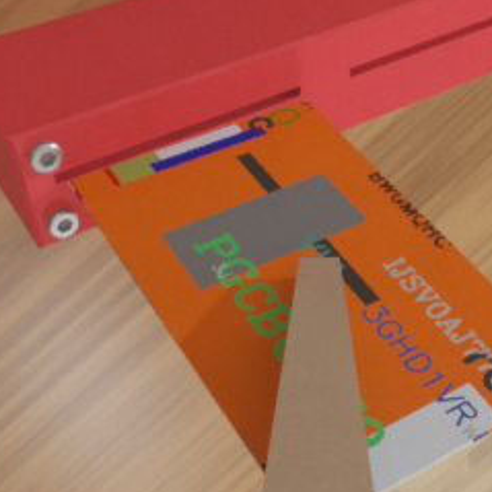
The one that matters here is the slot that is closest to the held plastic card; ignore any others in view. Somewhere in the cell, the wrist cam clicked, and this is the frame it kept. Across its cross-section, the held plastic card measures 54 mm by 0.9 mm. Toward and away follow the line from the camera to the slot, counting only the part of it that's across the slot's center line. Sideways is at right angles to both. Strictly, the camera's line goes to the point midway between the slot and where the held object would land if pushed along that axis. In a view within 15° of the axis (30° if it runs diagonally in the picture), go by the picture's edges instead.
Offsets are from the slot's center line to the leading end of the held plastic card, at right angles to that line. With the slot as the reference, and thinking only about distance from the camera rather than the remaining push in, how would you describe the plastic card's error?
Further from the camera than the target
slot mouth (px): (184, 132)
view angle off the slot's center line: 40°

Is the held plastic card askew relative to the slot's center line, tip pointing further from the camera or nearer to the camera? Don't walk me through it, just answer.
nearer

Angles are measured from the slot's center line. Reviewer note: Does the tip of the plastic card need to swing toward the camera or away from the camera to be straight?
The tip needs to swing 4° away from the camera.
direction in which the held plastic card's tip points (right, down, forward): [-0.54, -0.62, 0.56]
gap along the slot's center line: 1 mm
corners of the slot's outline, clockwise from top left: (54, 174), (299, 86), (300, 95), (56, 184)
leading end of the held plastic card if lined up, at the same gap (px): (187, 135)
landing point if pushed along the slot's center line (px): (191, 136)
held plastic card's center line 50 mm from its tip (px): (328, 297)
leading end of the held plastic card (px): (194, 139)
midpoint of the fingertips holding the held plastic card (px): (319, 285)

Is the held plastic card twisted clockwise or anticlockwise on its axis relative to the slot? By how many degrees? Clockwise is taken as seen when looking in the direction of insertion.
clockwise, 1°
